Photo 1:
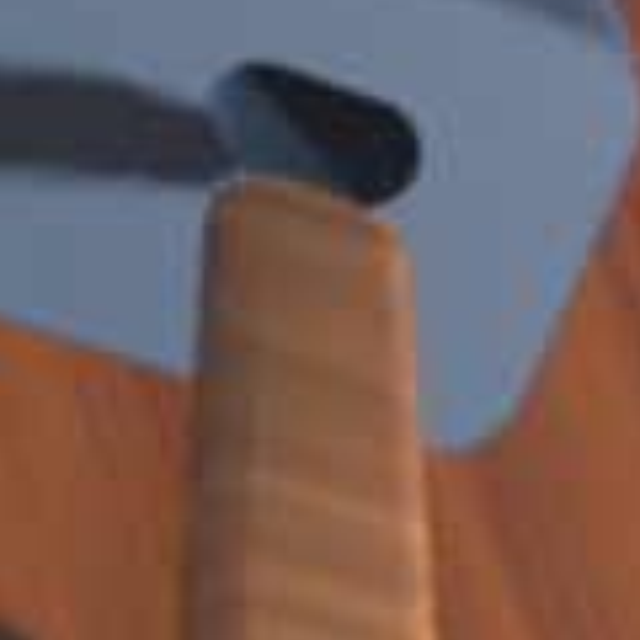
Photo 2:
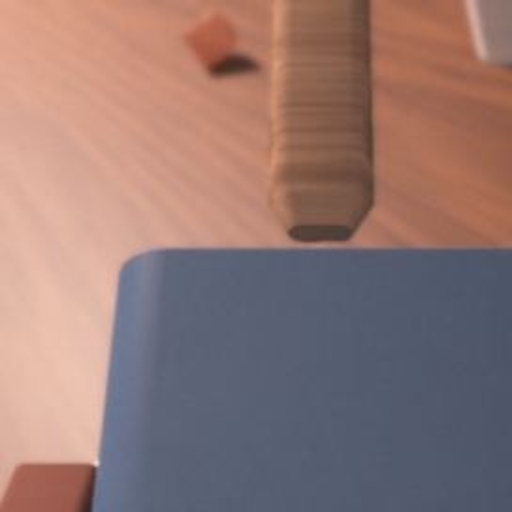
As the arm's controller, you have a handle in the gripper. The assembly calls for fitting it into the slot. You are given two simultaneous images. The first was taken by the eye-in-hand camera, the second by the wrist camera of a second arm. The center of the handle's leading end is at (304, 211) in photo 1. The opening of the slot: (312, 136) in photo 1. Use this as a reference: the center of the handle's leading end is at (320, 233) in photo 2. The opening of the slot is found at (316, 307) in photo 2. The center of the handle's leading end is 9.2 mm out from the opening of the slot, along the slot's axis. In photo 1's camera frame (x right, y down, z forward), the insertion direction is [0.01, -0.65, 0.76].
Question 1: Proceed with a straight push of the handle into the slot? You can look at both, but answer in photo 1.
Yes. It's lined up and straight, so push it straight in.
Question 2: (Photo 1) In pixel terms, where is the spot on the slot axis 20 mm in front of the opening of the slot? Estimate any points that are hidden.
(313, 290)
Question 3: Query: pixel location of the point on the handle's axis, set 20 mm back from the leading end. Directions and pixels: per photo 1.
(305, 383)
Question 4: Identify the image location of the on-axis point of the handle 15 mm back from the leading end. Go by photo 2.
(321, 120)
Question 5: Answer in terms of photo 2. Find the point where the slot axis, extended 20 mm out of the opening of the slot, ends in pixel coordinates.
(318, 147)
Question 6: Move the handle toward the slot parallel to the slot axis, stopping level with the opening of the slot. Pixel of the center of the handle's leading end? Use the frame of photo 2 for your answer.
(319, 310)
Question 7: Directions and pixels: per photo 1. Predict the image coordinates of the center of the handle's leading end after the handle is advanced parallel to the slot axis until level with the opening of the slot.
(304, 144)
